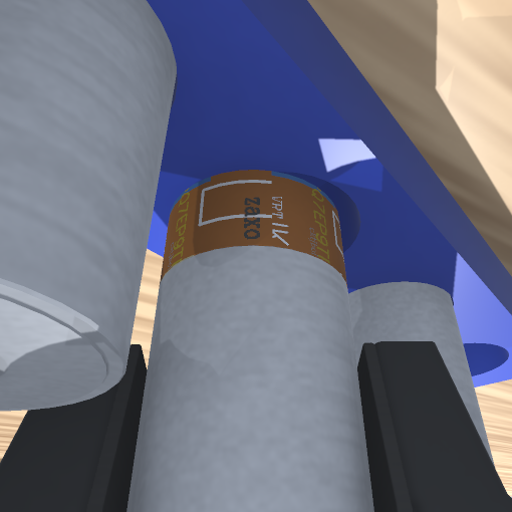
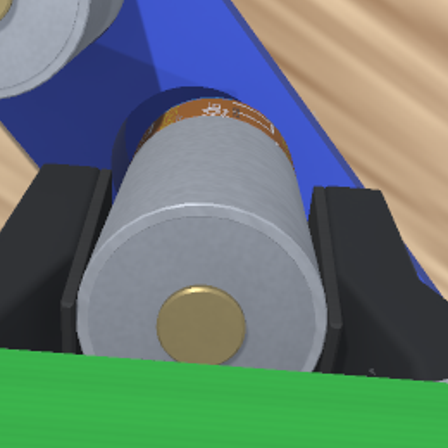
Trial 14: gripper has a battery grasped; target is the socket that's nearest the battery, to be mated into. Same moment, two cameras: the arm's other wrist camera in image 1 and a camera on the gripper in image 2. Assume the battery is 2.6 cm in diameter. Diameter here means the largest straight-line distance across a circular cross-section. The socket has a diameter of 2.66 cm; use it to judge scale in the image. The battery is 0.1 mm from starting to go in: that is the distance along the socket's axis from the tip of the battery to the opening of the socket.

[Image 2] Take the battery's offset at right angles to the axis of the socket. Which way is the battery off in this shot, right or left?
It's off to the right.
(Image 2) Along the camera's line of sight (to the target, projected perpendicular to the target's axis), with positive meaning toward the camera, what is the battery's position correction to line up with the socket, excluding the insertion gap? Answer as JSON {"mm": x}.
{"mm": 1.0}
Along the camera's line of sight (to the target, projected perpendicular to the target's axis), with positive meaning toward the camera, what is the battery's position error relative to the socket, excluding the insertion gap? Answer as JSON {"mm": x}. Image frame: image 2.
{"mm": -1.0}
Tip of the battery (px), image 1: (255, 226)
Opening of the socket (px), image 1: (276, 230)
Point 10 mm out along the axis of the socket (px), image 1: (277, 285)
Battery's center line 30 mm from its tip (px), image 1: (253, 428)
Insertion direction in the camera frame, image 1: [-0.04, -0.82, 0.58]
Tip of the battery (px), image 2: (213, 176)
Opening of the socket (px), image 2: (193, 167)
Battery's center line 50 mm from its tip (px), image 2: (201, 323)
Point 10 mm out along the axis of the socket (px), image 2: (190, 187)
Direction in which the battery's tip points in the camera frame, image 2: [0.01, -0.30, 0.95]
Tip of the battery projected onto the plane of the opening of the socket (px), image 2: (213, 175)
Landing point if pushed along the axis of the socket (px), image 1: (255, 225)
